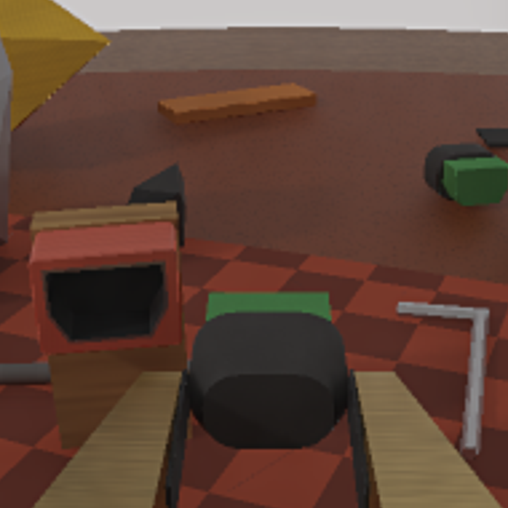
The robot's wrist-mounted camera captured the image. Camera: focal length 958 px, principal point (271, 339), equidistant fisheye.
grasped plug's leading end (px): (268, 326)
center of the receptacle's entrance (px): (106, 303)
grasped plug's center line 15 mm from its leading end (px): (268, 367)
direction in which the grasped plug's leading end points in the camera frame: [0.00, -0.48, 0.88]
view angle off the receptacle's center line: 26 deg
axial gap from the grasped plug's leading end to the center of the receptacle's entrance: 9 mm
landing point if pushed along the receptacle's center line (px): (262, 304)

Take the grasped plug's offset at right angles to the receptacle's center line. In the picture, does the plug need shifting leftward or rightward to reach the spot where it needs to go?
It needs shifting leftward.

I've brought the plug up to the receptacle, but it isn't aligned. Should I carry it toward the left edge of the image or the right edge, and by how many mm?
The left edge, 30 mm

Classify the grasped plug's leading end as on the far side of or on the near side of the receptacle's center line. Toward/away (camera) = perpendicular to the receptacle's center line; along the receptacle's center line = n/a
far side

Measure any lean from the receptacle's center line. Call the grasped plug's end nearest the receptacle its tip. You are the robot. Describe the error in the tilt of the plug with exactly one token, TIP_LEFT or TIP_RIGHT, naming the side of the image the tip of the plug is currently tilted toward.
TIP_RIGHT

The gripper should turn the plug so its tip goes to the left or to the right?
So the tip goes to the left.
